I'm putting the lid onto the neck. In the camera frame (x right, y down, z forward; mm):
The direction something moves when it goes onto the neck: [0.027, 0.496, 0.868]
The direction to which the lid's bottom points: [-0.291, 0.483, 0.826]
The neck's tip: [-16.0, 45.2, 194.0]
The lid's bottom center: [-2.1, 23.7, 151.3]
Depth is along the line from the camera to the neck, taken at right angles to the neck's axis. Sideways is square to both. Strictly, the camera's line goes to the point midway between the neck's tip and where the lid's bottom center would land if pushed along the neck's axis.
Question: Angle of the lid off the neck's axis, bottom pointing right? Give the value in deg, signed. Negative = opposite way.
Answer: -18

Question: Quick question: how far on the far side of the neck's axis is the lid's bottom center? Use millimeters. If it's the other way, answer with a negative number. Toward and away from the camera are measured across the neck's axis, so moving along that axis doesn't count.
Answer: -6

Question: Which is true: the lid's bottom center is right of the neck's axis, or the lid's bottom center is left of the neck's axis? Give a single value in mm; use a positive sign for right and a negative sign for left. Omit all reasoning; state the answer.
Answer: 14
